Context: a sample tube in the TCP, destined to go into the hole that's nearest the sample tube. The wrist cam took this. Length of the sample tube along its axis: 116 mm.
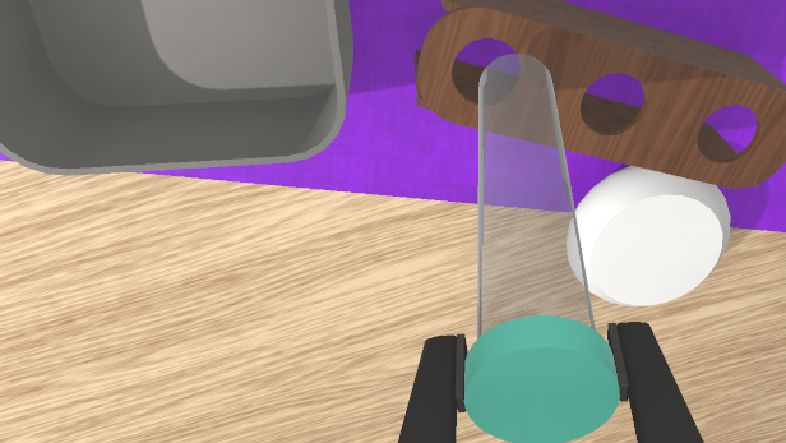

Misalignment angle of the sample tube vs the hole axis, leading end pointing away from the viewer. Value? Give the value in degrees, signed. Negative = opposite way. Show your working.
If it were straight, the sample tube would be seen about 23° from end-on
It's seen about 27° from end-on
Its rear end leans 27 - 23 = 4° away from the viewer, so its leading end points toward the viewer
Answer: -4

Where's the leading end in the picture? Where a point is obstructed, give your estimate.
[515, 86]

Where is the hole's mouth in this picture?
[486, 72]

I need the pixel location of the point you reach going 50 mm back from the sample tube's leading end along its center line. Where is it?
[523, 180]

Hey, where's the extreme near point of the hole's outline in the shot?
[475, 40]

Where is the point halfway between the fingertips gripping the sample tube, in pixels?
[536, 335]

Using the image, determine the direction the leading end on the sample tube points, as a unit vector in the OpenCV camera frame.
[0.00, -0.61, 0.79]

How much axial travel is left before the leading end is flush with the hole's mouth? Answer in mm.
17.4 mm

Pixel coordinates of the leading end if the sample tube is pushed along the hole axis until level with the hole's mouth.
[507, 66]
